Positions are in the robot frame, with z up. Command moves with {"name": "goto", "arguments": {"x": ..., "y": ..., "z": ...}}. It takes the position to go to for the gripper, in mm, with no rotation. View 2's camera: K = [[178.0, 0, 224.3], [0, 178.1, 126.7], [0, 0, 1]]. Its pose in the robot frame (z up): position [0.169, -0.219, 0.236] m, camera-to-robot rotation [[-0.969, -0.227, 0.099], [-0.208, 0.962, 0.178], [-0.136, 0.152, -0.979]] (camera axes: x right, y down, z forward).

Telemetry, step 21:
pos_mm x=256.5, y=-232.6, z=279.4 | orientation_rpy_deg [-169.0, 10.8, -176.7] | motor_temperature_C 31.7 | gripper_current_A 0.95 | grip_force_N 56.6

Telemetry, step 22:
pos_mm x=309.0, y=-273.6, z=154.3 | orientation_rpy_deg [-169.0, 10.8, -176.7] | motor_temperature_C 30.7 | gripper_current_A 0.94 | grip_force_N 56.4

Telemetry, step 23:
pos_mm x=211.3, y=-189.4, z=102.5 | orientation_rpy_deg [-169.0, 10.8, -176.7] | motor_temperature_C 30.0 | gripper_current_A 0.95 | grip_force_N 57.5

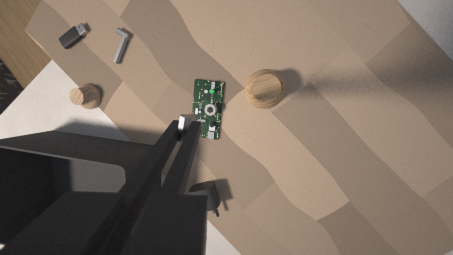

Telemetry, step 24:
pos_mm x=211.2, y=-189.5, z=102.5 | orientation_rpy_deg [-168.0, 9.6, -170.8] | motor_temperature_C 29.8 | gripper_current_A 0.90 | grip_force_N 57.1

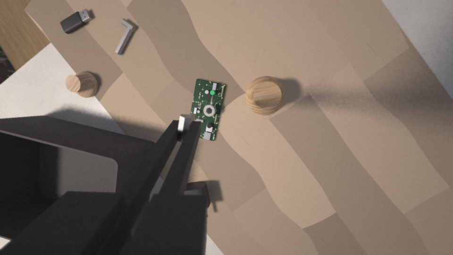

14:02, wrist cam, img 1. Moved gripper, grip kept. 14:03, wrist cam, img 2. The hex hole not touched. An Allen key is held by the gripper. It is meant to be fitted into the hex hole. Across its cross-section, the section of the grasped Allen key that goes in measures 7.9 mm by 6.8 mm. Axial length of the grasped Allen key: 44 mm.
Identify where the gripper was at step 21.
x=256.5, y=-232.6, z=279.4
